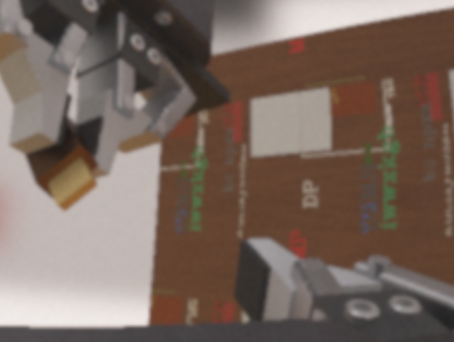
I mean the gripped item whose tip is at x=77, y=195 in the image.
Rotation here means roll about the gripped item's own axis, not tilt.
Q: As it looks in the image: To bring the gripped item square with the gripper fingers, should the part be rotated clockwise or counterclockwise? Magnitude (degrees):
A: counterclockwise, 12°
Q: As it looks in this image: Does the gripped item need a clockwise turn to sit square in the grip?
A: no
